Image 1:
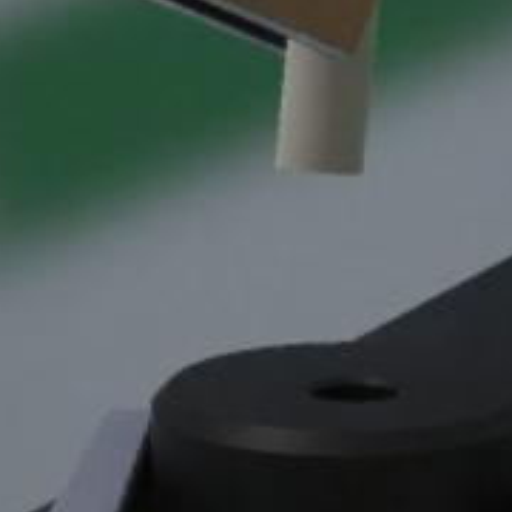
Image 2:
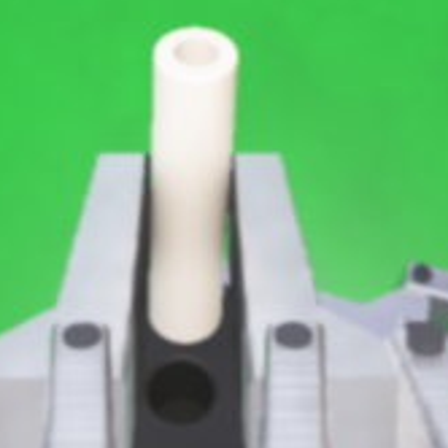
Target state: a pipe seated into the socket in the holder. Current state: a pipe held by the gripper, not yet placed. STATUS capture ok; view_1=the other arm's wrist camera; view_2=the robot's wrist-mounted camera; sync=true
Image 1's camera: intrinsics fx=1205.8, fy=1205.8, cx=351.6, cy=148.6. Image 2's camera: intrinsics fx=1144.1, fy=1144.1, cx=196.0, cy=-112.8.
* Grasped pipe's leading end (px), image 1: [319, 170]
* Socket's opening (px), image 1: [354, 388]
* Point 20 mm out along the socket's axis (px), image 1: [354, 248]
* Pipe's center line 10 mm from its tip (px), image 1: [325, 98]
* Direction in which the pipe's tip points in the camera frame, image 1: [-0.09, 0.99, 0.05]
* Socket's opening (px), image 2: [181, 388]
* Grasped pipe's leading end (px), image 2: [185, 312]
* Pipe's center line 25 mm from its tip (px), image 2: [189, 204]
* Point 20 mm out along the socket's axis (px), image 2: [182, 324]
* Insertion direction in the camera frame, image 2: [-0.02, 0.82, 0.57]
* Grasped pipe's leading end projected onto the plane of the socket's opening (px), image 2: [183, 414]
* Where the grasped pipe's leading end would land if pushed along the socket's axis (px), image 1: [319, 391]

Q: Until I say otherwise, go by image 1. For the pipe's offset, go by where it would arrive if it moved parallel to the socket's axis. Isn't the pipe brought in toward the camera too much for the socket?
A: Yes

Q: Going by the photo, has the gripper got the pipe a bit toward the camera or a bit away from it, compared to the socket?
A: A bit toward the camera, 1.7 mm.

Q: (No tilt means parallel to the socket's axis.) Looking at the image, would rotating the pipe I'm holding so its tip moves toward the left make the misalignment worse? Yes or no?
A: Yes
